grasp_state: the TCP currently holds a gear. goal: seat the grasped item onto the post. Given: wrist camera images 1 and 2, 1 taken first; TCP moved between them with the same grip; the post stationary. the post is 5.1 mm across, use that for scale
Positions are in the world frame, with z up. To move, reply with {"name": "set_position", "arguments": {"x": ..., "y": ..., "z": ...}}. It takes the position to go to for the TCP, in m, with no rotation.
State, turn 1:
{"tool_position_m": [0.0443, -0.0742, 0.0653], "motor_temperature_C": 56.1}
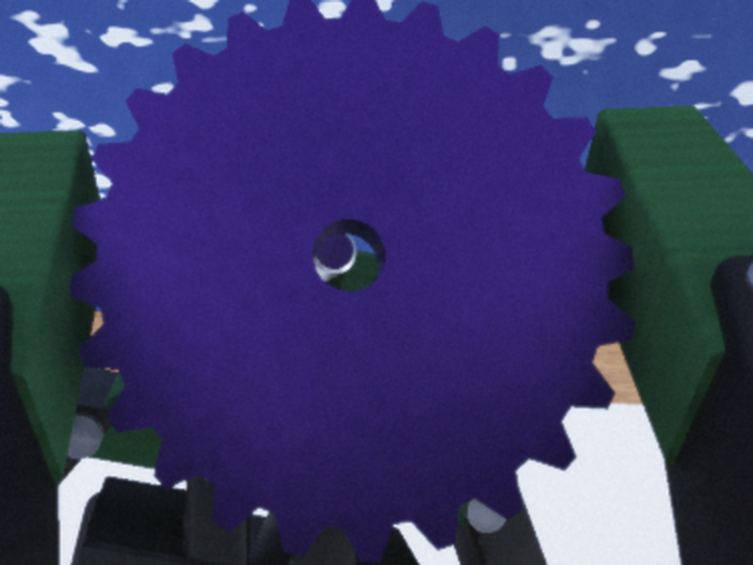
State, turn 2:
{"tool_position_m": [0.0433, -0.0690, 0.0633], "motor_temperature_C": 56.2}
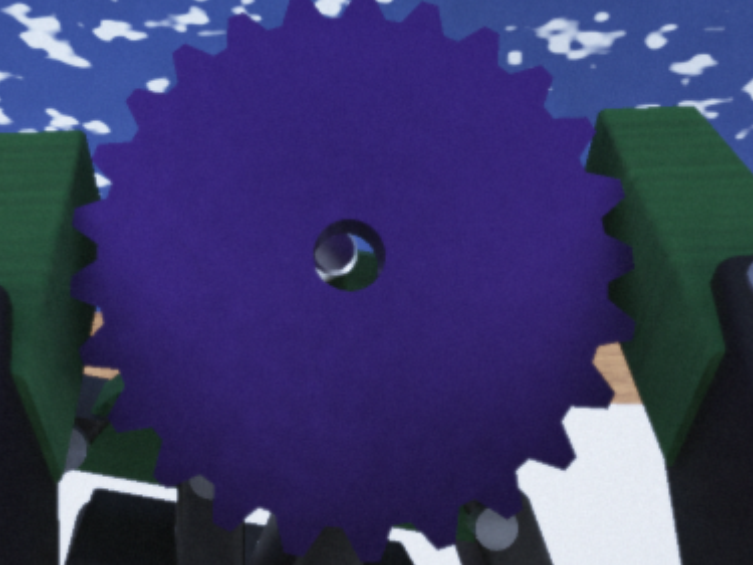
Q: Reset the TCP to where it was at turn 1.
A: {"name": "set_position", "arguments": {"x": 0.0443, "y": -0.0742, "z": 0.0653}}
